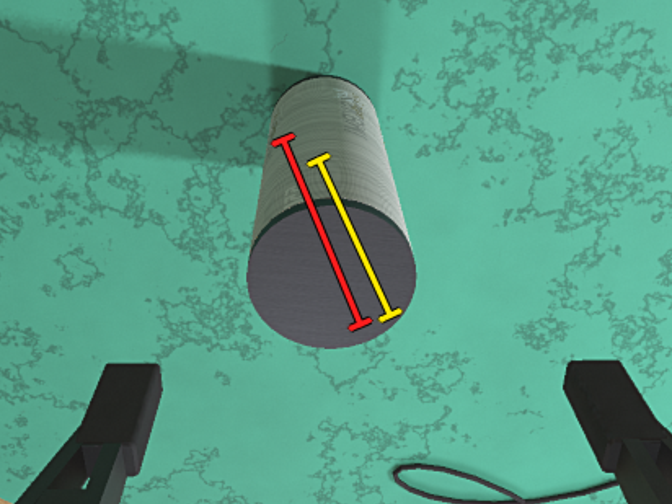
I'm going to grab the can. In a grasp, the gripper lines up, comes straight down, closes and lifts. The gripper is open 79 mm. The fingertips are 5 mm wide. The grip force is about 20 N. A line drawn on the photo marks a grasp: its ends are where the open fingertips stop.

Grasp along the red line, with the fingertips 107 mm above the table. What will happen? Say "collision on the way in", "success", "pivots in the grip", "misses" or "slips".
success
